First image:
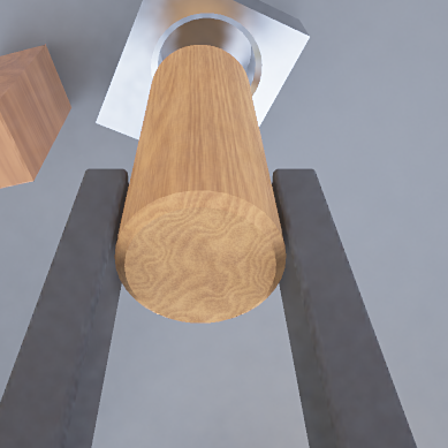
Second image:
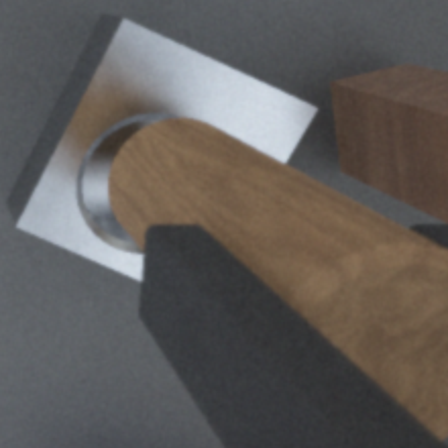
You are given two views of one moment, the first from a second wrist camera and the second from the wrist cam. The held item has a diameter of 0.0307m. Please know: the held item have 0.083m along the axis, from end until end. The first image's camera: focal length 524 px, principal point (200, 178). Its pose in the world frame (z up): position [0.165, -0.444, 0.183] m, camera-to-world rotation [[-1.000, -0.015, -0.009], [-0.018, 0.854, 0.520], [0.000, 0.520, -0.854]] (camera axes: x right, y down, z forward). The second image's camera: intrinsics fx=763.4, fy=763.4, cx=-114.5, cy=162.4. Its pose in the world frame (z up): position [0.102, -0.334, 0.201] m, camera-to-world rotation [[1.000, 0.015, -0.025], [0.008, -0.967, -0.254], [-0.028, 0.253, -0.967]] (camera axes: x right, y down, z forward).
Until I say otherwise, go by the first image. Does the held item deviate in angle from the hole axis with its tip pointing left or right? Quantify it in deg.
0°
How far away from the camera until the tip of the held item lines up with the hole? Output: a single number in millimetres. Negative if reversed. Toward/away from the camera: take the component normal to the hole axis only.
-3.7
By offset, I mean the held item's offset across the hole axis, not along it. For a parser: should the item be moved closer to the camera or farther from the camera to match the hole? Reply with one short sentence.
It should be moved closer to the camera.
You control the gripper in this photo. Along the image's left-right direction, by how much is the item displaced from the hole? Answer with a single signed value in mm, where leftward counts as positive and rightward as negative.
+2.1 mm
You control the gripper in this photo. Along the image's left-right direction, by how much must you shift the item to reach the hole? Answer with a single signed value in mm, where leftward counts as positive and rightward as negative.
-2.1 mm
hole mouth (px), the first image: (206, 69)
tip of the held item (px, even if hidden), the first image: (200, 91)
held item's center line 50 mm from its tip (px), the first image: (200, 173)
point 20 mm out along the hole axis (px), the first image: (207, 93)
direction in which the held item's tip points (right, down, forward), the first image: [0.00, -0.52, 0.85]
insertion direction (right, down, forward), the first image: [0.00, -0.52, 0.85]
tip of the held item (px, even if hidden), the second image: (172, 180)
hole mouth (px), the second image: (150, 185)
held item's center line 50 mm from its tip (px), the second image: (272, 263)
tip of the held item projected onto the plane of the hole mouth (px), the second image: (159, 170)
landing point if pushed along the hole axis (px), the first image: (200, 80)
